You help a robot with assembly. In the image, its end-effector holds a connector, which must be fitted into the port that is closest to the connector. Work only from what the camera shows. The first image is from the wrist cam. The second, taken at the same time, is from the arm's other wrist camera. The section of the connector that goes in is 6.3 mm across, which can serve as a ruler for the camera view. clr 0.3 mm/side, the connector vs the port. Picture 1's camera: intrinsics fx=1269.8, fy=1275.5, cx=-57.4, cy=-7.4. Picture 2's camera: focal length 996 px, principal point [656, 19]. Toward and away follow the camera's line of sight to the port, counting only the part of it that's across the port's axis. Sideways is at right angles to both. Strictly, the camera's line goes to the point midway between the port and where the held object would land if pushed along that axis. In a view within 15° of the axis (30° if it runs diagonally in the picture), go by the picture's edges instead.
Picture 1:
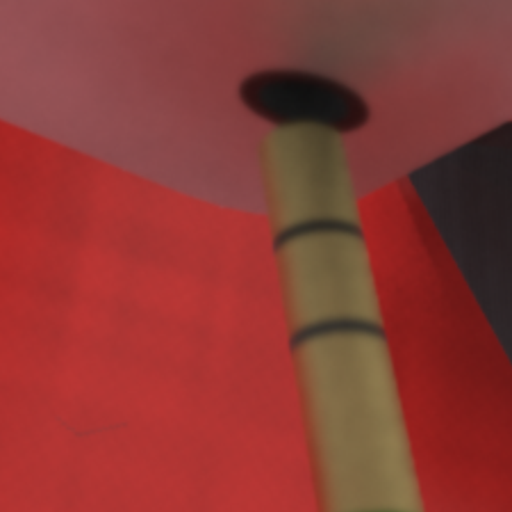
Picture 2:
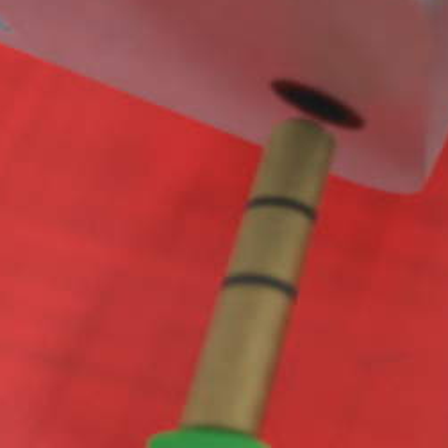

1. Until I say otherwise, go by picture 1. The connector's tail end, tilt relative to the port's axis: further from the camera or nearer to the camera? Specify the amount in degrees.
nearer, 8°
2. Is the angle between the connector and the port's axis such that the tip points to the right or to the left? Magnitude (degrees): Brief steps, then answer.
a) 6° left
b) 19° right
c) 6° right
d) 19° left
Tip at [297, 136]
20 mm back along its center line: [346, 388]
If it were straight, that would be at [244, 389]
The difference has a component of 98.3 px to the right
At about 15.41 px/mm, that's 98.3 / 15.41 = 6.4 mm
Its tail end leans asin(6.4 / 20) = 19° that way, so its tip points to the left
=> d
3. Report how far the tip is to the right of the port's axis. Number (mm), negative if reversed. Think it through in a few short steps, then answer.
Tip at [297, 136], port at [303, 102]
Gap along the axis ≈ 2.9 mm
Pushed straight in, it lands at [304, 103]
Its miss has a component of 1.5 px to the right
Scale that way ≈ 13.33 px/mm
Offset = 1.5 / 13.33 = 0.1 mm
=> 0.1
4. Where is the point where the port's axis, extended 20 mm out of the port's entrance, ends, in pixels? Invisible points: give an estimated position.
[251, 348]
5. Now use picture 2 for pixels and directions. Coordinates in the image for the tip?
[305, 131]
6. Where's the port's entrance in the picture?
[317, 105]
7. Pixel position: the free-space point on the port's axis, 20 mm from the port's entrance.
[213, 297]
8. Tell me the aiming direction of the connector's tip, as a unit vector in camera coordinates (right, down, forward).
[0.01, -0.77, 0.64]
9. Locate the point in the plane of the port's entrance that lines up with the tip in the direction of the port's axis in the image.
[319, 105]
